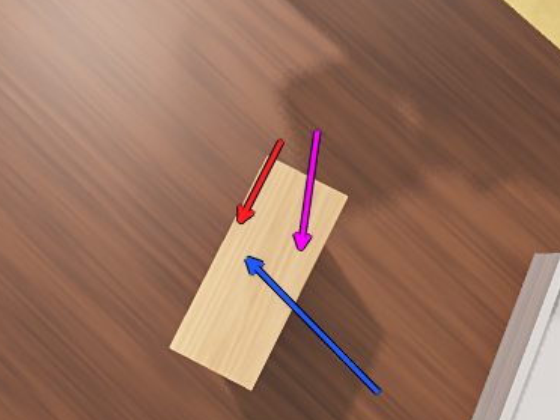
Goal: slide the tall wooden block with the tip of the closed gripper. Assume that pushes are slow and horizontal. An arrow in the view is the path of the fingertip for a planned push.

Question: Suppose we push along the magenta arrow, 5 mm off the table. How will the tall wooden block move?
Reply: It slides, and turns clockwise by about 20° (seen from above).
